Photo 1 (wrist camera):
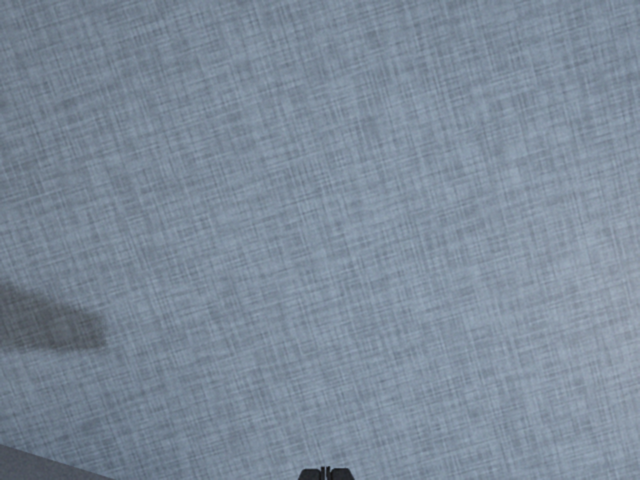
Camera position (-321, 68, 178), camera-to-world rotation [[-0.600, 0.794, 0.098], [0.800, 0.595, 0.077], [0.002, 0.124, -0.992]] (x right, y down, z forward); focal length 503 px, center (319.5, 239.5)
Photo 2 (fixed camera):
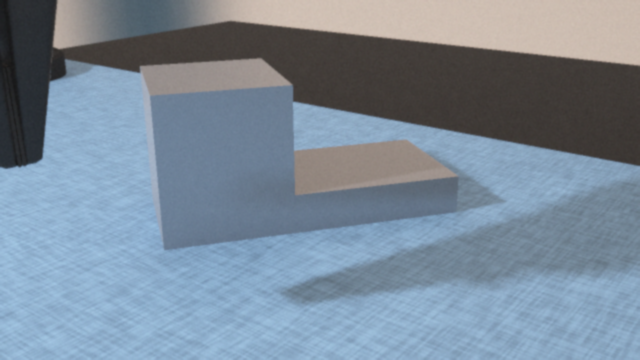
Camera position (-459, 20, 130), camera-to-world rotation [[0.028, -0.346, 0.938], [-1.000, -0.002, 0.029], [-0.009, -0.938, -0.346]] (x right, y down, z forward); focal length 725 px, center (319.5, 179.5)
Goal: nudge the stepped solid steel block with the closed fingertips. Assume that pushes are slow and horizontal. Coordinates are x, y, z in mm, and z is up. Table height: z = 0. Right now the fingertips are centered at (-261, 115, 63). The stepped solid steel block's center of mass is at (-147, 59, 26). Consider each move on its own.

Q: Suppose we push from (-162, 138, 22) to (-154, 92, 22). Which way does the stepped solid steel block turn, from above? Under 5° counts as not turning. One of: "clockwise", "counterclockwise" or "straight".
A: straight

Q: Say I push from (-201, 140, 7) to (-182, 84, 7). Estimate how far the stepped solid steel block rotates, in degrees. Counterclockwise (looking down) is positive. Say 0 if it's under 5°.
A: 16

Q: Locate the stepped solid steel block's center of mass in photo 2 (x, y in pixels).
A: (256, 157)

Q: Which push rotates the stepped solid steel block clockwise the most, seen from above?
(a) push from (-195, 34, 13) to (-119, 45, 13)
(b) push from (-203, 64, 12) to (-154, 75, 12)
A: (b)

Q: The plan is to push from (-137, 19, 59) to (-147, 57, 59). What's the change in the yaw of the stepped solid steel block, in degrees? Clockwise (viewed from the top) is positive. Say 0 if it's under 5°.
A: 0
